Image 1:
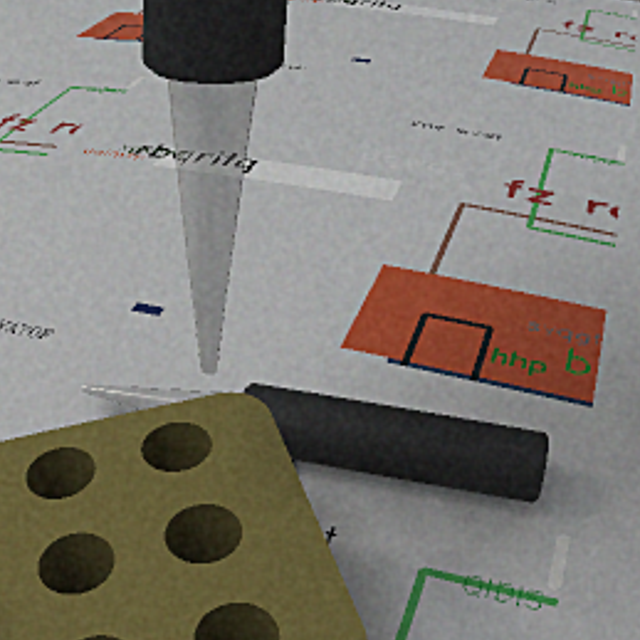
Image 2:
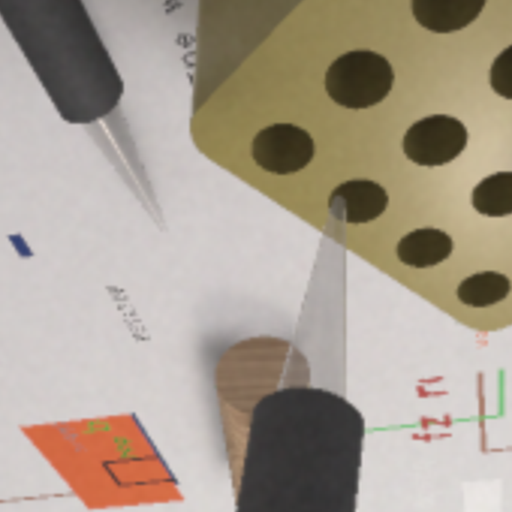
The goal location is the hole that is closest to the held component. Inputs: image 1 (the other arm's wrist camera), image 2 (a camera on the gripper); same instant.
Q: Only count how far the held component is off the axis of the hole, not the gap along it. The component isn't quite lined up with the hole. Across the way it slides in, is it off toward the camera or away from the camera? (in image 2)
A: toward
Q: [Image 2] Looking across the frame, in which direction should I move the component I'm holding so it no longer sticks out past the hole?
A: To the right.
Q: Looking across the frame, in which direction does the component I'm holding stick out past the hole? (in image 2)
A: To the left.
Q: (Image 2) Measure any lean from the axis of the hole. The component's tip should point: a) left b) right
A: a
